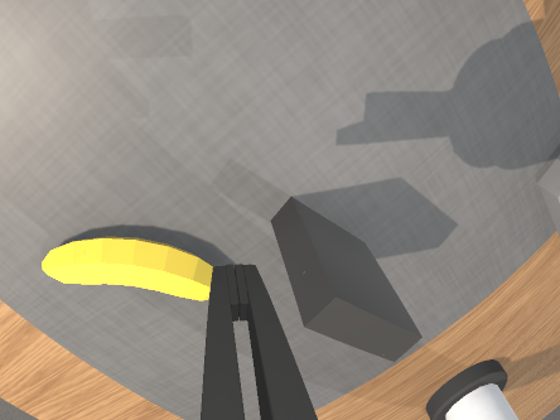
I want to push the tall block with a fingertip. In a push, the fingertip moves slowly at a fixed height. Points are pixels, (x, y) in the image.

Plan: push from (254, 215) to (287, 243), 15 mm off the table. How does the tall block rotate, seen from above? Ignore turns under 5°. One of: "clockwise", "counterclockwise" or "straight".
counterclockwise
